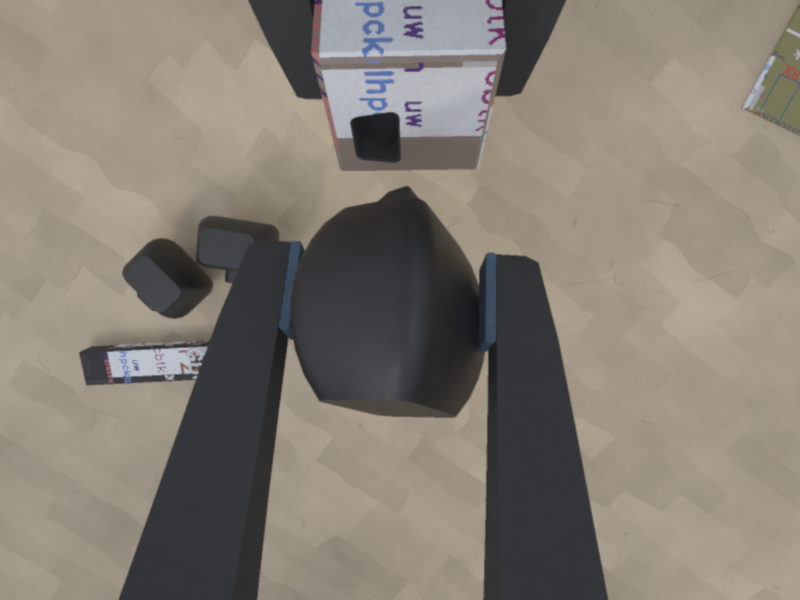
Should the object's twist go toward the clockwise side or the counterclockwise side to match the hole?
clockwise

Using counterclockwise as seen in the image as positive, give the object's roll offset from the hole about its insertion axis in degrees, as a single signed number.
24

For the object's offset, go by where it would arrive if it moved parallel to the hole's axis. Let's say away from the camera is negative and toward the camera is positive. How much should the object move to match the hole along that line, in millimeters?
-5.1 mm

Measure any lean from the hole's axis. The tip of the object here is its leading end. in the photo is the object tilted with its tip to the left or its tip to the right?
right

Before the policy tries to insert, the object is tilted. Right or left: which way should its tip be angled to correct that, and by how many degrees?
Left, 4 degrees

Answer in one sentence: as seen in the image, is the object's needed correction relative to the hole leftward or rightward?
Its needed correction is leftward.
